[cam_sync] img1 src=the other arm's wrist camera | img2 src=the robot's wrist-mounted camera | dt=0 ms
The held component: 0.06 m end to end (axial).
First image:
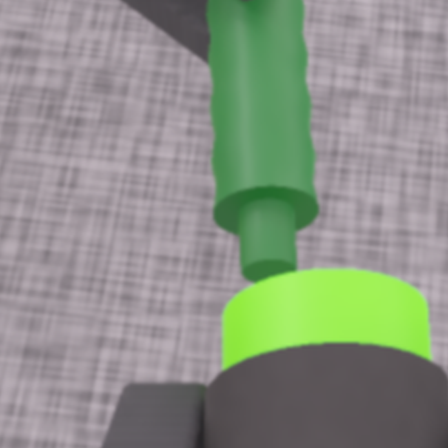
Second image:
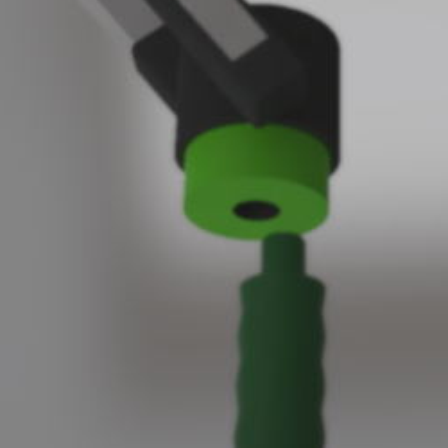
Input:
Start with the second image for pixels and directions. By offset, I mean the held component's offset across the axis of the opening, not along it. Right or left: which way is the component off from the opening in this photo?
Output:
It's off to the right.
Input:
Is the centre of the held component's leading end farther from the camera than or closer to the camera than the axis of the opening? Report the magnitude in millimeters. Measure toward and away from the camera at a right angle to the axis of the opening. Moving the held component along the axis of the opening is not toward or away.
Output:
5.3 mm closer
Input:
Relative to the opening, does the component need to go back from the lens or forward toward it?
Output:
Back from the lens, 5.3 mm.
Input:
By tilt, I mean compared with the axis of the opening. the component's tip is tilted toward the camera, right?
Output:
no
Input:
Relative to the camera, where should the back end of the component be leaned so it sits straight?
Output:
Away from the camera
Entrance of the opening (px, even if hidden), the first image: [325, 316]
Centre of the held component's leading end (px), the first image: [269, 272]
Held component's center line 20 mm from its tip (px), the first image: [260, 92]
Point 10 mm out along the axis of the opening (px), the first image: [322, 217]
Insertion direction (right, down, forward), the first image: [0.07, 0.80, -0.60]
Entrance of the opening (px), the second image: [256, 210]
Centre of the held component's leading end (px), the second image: [283, 241]
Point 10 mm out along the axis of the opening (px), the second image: [254, 285]
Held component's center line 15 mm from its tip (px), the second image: [281, 360]
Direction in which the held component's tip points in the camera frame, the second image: [-0.02, -0.86, 0.51]
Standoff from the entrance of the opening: 6.5 mm
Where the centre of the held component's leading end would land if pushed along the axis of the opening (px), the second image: [284, 192]
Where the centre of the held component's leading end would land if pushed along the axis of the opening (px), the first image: [269, 337]
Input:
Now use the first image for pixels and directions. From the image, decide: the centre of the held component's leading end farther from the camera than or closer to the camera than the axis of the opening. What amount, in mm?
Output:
3.8 mm farther
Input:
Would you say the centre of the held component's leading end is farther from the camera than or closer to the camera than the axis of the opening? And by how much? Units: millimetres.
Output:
3.8 mm farther
